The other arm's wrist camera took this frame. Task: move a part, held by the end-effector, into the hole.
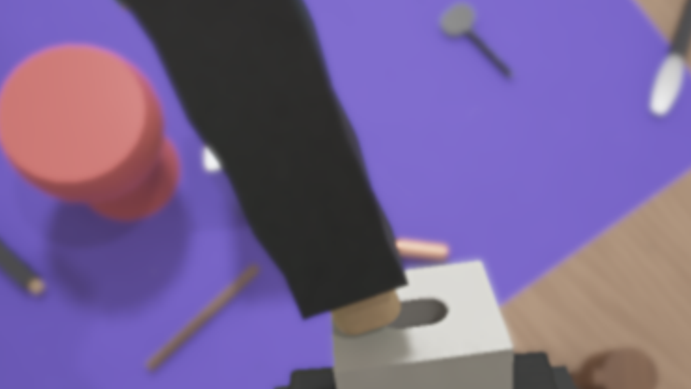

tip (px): [369, 314]
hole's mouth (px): [413, 311]
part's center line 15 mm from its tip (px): [305, 178]
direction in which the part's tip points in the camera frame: [0.27, 0.67, 0.69]
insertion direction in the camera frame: [0.07, 0.80, 0.59]
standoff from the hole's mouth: 0.15 cm
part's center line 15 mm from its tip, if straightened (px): [348, 154]
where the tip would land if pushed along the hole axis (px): [371, 328]

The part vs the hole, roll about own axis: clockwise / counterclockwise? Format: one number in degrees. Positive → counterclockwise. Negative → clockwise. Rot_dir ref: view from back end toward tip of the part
3

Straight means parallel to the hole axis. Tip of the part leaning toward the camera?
No

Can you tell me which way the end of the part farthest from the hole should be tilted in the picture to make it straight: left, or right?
Right

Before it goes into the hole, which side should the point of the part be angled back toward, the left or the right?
It should be angled back toward the left.

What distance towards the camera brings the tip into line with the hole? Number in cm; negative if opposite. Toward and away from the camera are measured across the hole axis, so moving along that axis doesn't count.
-0.16

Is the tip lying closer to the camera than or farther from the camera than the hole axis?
closer

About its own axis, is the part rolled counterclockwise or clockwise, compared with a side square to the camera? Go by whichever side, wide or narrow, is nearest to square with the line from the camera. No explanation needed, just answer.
clockwise
